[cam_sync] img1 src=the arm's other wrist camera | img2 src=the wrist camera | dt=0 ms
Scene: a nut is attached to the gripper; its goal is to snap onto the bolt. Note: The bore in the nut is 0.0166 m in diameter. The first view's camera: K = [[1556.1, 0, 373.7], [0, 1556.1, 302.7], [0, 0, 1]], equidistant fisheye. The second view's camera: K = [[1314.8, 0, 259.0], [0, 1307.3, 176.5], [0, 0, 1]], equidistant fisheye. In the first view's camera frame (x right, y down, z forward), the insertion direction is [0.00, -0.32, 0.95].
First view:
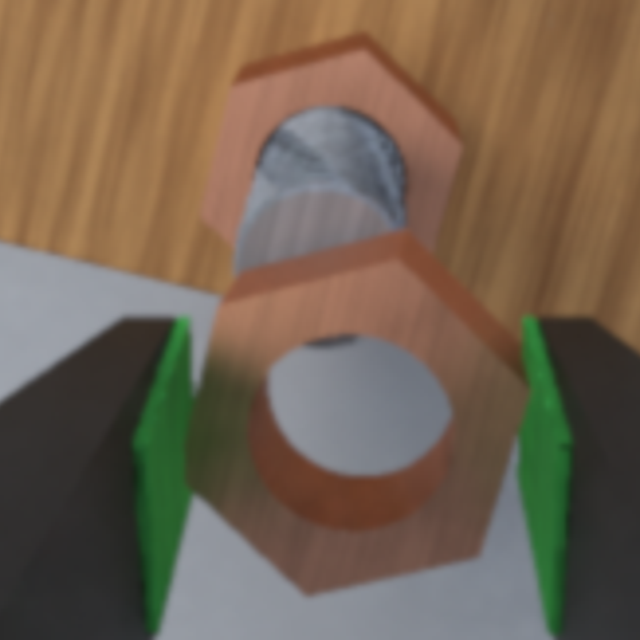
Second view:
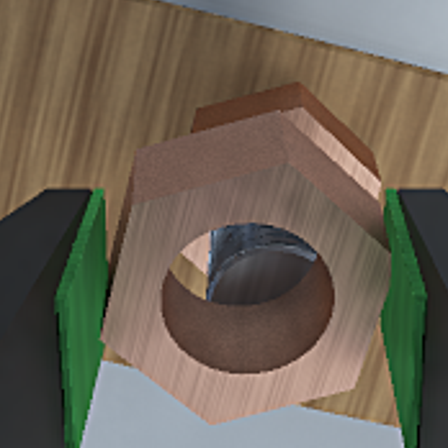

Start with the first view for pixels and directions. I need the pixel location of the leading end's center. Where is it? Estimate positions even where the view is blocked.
(362, 387)

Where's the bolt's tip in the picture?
(320, 269)

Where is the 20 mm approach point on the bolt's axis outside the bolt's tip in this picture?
(311, 347)

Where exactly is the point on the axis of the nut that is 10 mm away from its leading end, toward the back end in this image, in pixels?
(354, 421)

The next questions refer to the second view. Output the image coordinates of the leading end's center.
(241, 237)

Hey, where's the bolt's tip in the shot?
(275, 312)

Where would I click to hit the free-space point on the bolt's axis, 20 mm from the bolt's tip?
(278, 398)

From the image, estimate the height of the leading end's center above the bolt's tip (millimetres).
3 mm

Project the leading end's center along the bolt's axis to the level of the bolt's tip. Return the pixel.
(241, 227)

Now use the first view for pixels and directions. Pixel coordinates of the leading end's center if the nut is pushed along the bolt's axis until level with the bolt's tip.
(362, 375)

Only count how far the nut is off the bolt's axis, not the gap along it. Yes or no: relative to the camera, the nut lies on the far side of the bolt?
Yes

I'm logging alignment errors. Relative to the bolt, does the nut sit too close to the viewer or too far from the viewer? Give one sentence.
It sits too far from the viewer.

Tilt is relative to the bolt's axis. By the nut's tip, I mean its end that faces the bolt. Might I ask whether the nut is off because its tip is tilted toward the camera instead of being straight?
No

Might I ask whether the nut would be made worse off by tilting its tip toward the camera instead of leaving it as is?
No

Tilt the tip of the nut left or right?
Left

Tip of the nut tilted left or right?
Right

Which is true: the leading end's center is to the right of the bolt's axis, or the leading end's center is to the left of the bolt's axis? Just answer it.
Right

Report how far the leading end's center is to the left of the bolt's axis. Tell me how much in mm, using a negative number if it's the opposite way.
-4

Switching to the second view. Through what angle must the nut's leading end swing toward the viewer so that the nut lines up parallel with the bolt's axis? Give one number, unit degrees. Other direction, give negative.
-5

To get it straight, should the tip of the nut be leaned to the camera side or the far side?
Lean it 5° to the far side.
